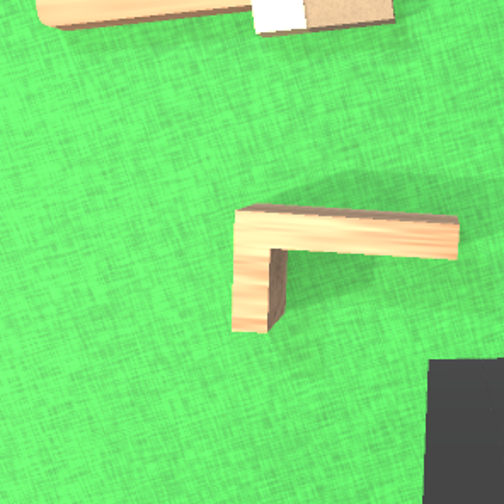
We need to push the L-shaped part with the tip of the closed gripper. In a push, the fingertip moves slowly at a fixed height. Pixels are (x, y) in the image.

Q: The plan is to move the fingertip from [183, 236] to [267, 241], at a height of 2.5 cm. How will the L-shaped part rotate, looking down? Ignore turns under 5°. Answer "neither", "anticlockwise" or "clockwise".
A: neither
